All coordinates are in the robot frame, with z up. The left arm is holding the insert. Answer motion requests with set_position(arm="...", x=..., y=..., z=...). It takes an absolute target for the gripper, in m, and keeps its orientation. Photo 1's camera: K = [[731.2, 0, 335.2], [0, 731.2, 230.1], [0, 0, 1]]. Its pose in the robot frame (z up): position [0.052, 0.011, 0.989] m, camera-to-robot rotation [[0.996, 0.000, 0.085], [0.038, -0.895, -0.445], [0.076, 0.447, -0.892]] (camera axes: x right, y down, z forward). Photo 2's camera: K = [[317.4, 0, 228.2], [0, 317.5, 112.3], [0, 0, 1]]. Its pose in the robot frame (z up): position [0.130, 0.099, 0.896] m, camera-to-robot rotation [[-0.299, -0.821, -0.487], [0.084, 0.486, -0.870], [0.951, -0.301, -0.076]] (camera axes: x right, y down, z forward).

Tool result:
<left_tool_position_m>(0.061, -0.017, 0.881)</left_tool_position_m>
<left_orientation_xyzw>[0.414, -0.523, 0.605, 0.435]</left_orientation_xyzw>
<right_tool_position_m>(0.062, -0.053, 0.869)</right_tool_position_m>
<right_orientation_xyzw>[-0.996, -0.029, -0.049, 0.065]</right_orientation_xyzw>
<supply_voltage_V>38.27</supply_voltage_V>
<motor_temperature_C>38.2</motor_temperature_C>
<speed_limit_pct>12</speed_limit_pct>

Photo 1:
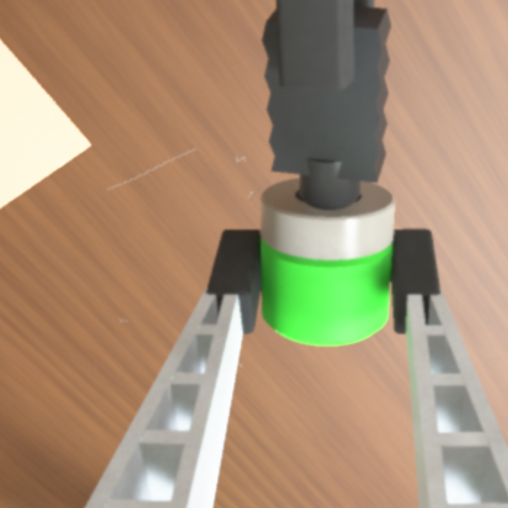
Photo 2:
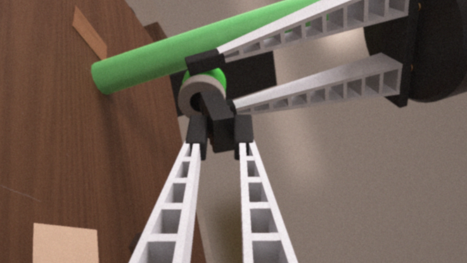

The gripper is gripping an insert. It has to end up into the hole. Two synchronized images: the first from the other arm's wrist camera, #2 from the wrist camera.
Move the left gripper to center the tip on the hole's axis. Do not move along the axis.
set_position(arm="left", x=0.061, y=-0.017, z=0.877)
